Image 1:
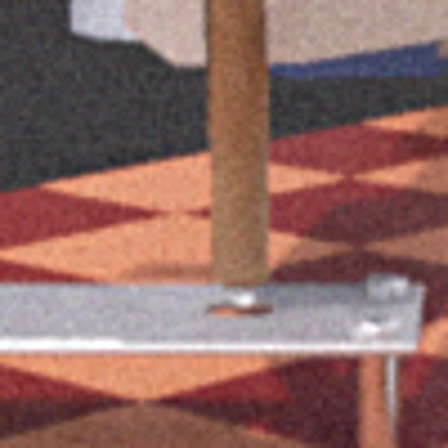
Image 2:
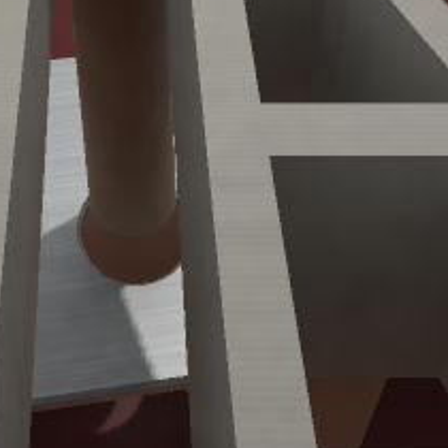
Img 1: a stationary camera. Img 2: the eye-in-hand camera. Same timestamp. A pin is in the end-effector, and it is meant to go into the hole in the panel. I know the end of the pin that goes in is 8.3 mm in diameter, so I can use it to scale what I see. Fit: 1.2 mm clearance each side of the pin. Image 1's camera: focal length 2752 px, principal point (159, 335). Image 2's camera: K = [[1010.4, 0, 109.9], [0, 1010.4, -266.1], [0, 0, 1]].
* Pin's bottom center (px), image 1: (240, 283)
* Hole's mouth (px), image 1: (240, 307)
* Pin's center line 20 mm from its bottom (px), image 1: (239, 148)
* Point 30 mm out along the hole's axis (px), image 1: (236, 99)
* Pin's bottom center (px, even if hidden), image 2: (133, 205)
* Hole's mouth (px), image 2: (135, 226)
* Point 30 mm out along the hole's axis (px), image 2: (131, 19)
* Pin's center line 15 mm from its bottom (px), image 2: (125, 93)
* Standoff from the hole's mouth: 4 mm
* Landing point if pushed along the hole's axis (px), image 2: (133, 226)
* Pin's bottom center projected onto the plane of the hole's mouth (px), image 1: (241, 307)
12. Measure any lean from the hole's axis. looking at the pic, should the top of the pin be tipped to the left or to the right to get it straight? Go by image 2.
right
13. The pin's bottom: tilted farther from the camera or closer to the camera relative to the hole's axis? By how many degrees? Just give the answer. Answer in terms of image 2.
6 degrees closer
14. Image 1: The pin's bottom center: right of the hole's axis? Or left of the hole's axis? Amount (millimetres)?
0 mm
